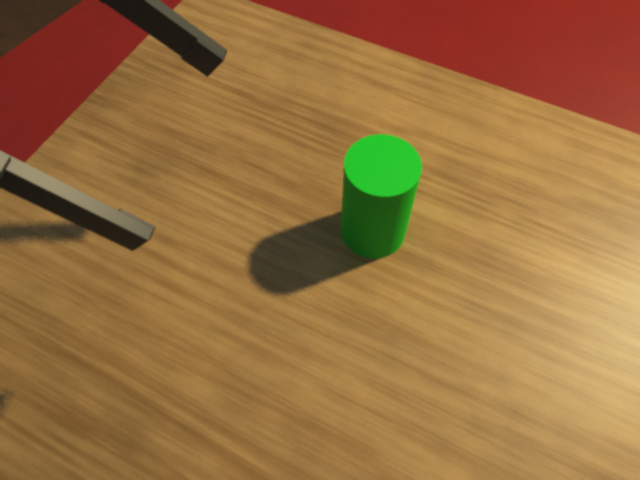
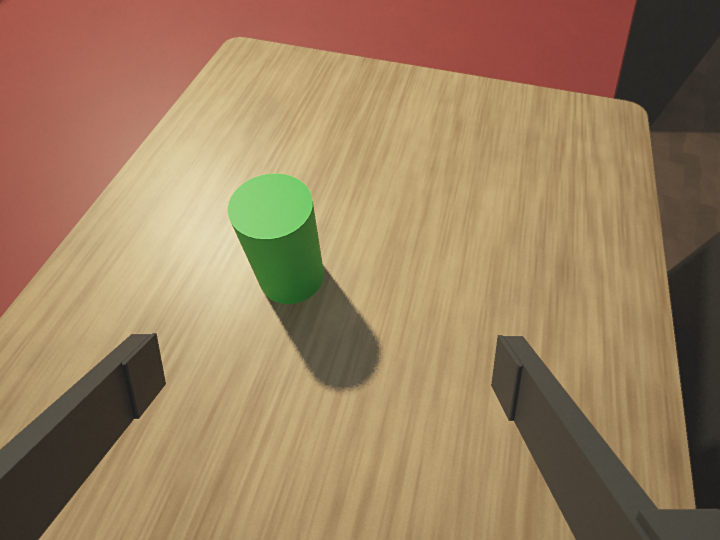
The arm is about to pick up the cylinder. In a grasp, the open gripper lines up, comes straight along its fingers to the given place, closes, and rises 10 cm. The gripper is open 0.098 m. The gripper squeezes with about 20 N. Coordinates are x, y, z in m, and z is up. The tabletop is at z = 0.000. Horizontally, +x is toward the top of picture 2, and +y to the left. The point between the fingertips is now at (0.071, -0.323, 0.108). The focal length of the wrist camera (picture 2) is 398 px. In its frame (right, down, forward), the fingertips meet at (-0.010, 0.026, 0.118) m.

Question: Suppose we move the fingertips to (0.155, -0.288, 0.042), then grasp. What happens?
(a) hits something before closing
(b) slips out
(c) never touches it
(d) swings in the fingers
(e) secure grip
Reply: e

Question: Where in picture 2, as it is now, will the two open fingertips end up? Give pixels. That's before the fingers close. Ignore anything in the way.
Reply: (189, 247) and (369, 248)

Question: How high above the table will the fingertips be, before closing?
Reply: 0.042 m

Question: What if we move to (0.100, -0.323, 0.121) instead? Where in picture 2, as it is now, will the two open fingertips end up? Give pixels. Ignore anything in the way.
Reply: (166, 252) and (490, 253)

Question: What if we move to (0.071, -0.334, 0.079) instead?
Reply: (227, 384) and (502, 385)
